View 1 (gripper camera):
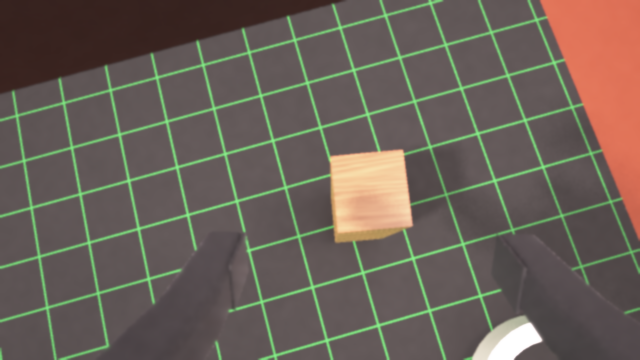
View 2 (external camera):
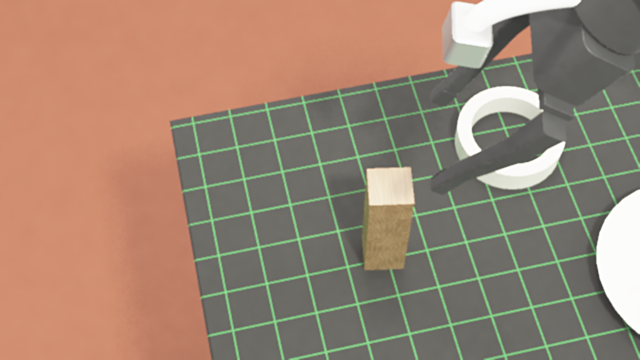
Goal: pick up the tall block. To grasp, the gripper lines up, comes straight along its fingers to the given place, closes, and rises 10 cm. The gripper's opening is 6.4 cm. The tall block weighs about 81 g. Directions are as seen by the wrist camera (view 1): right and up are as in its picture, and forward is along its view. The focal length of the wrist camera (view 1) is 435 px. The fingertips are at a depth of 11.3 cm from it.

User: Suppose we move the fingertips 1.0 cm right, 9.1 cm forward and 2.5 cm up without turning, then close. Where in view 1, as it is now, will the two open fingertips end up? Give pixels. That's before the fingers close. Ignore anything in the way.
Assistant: (300, 166) and (437, 167)

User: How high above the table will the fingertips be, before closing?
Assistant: 11.1 cm

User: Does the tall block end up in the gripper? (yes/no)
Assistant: yes

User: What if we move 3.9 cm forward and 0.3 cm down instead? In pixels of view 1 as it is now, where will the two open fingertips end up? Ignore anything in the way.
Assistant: (265, 243) and (448, 245)

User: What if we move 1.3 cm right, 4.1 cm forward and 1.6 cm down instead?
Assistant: (301, 278) and (482, 280)
